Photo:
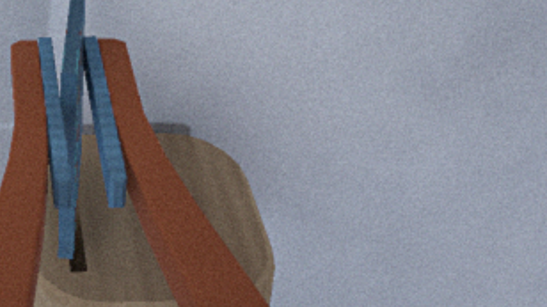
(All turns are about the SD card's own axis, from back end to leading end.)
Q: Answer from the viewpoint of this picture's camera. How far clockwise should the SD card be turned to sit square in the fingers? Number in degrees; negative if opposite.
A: -9
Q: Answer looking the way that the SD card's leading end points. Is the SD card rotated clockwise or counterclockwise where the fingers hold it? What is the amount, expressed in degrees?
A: Clockwise, 9°
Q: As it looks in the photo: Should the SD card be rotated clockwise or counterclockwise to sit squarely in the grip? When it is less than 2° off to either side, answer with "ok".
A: Counterclockwise
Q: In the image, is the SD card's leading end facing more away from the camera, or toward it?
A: Away
